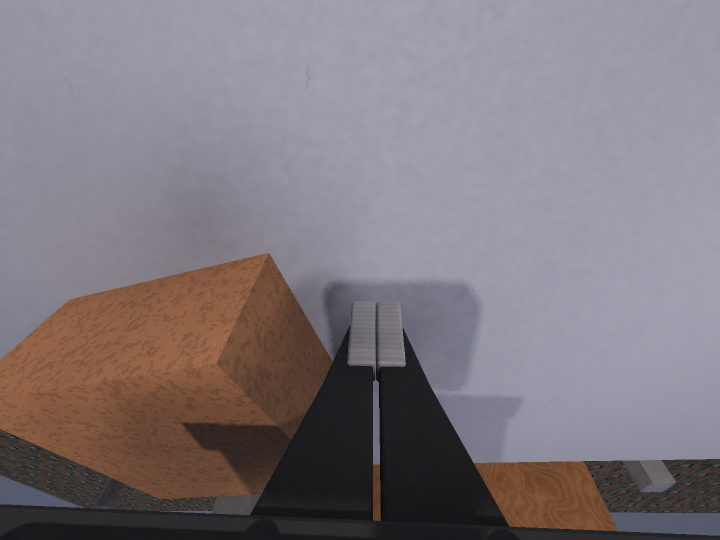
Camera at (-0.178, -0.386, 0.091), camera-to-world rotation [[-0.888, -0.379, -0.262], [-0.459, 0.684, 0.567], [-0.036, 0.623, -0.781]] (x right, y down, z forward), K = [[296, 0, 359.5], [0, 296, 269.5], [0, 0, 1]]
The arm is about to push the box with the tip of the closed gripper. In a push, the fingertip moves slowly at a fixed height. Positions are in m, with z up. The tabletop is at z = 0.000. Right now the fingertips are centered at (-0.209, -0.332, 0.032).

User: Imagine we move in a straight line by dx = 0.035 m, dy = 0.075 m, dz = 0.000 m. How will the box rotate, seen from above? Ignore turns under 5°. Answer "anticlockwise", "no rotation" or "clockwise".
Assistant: anticlockwise
